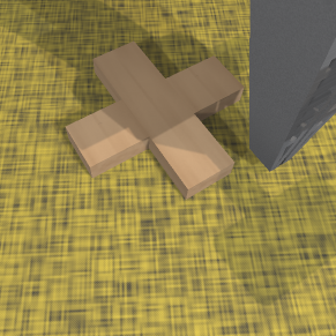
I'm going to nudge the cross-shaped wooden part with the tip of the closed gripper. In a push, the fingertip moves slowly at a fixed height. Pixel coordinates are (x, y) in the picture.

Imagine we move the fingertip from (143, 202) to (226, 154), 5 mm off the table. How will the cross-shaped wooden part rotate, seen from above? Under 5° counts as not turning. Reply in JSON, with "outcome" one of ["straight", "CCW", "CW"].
{"outcome": "CCW"}
